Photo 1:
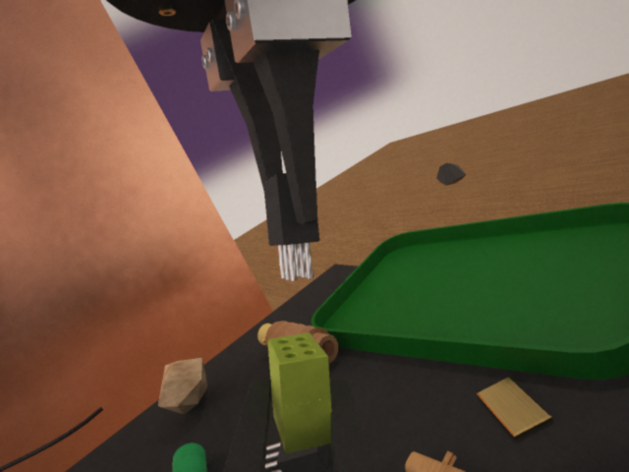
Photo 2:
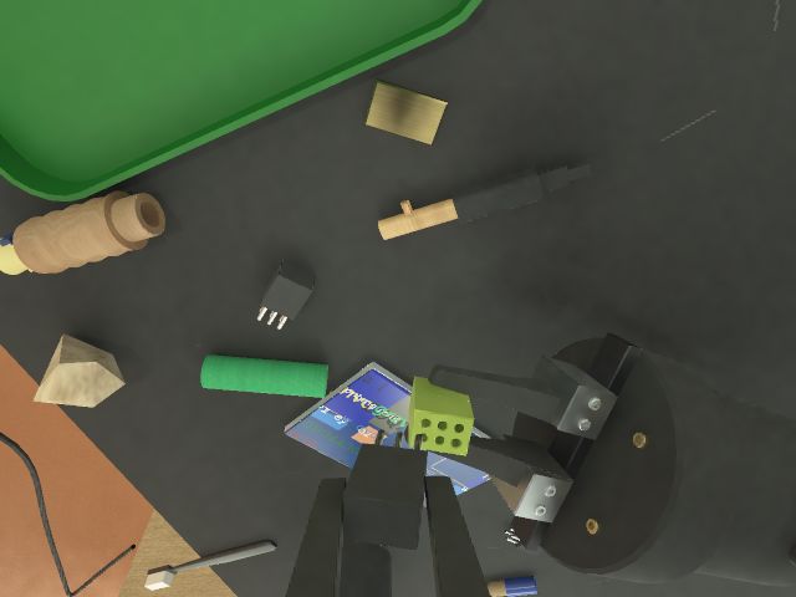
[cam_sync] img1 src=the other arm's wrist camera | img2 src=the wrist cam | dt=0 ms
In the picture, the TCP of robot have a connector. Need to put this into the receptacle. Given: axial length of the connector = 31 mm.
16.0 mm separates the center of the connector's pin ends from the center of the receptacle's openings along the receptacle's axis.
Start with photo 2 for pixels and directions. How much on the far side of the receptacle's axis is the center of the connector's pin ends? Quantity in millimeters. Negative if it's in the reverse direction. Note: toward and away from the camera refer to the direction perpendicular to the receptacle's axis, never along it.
-7.0

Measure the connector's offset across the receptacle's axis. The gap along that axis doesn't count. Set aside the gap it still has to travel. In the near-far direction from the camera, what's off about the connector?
It's too near the camera.

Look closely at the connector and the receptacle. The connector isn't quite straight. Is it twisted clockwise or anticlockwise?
anticlockwise

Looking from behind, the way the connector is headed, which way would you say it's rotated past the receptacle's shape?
Counterclockwise.

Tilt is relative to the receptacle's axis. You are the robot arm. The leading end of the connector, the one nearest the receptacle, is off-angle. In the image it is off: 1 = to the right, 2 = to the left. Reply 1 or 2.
1

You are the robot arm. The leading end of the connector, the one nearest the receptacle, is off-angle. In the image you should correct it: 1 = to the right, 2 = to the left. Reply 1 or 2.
2

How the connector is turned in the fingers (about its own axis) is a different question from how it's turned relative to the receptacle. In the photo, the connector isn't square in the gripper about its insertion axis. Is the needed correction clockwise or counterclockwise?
Counterclockwise

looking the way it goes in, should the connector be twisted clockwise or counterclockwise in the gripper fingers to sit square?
counterclockwise
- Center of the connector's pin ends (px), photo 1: (296, 277)
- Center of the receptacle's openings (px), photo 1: (295, 346)
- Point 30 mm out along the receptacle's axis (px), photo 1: (288, 238)
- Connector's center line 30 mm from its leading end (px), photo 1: (287, 180)
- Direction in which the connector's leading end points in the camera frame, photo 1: [0.10, 0.99, -0.02]
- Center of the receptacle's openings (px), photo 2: (441, 433)
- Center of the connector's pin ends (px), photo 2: (399, 443)
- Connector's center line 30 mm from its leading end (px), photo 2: (380, 519)
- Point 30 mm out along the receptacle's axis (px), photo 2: (448, 499)
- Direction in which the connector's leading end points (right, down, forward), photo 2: [0.15, -0.24, 0.96]
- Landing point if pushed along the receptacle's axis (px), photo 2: (400, 413)
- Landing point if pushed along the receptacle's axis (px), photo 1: (300, 328)
